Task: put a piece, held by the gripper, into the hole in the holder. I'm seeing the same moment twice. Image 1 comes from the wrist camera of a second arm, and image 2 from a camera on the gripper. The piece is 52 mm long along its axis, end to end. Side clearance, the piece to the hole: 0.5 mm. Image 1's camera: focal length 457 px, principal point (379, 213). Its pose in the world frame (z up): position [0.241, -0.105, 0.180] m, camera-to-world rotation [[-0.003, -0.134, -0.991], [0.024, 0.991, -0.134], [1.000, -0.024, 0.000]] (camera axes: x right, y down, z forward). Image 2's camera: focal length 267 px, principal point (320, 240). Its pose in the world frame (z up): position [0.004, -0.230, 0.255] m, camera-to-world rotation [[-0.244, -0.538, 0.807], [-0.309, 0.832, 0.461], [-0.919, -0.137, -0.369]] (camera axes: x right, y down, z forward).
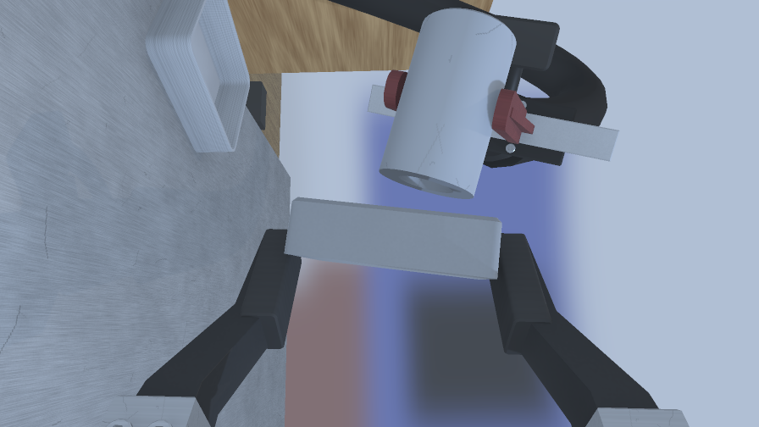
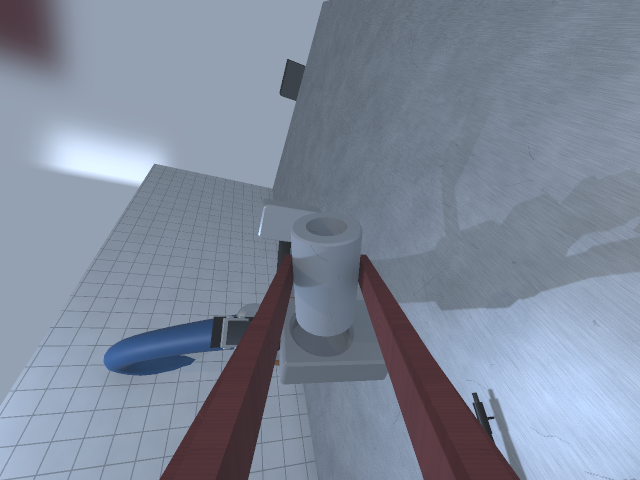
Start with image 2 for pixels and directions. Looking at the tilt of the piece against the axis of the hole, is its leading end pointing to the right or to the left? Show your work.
Leading end at (325, 312)
50 mm back along its center line: (326, 229)
If it were straight, that would be at (346, 232)
The difference has a component of 19.9 px to the left
At about 2.28 px/mm, that's 19.9 / 2.28 = 8.7 mm
Its rear end leans asin(8.7 / 50) = 10° that way, so its leading end points to the right
So: Right

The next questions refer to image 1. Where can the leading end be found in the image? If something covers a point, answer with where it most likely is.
(425, 184)

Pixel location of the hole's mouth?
(420, 220)

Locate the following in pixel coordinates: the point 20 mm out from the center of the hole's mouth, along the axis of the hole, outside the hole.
(427, 159)

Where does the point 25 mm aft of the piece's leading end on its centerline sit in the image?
(446, 111)

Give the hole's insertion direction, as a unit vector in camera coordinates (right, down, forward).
[-0.12, 0.98, -0.13]

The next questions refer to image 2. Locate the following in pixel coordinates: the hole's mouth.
(322, 327)

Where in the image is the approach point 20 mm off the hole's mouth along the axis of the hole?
(328, 301)

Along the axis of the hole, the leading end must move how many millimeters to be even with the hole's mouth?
11.6 mm

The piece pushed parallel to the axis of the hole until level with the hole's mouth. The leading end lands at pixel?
(321, 327)

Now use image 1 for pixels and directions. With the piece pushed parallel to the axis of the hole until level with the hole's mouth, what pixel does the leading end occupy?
(421, 220)
